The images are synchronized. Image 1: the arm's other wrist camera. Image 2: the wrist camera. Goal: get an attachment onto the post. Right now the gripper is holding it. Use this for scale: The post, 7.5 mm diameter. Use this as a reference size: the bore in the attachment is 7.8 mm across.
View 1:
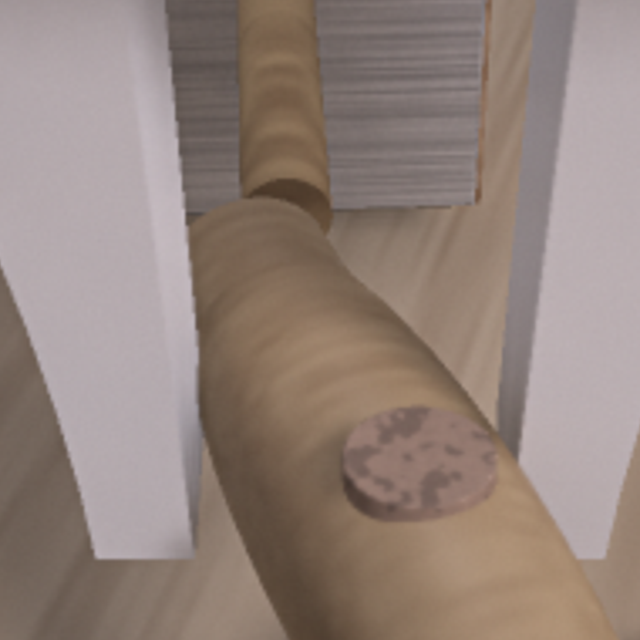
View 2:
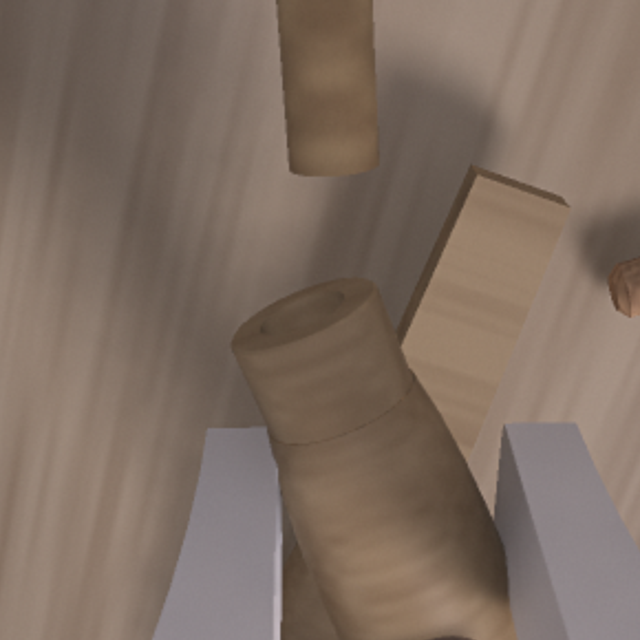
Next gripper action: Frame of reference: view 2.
Tilt the attachment's tail end 18° left, pivoting on its leading end. Move the attachment 3.5 mm right and 2.8 mm to the far side. Then slide it straight on.
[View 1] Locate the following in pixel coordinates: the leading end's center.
[243, 274]
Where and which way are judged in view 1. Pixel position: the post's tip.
[286, 217]
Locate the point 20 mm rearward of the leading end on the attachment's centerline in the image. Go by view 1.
[336, 434]
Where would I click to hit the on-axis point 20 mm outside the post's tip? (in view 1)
[294, 370]
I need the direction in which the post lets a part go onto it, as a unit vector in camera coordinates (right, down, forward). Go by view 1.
[-0.06, -0.70, 0.72]
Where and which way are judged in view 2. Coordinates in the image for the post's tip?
[334, 166]
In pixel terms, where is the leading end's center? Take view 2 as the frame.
[302, 312]
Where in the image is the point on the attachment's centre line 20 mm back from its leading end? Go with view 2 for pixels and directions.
[382, 503]
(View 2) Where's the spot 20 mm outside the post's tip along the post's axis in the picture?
[347, 387]
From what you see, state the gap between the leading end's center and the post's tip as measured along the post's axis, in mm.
11.6 mm
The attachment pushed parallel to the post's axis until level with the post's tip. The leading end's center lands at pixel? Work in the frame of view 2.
[291, 177]
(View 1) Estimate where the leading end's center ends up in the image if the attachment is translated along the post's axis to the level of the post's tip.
[242, 189]
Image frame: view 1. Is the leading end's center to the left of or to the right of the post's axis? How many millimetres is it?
left, 3.5 mm
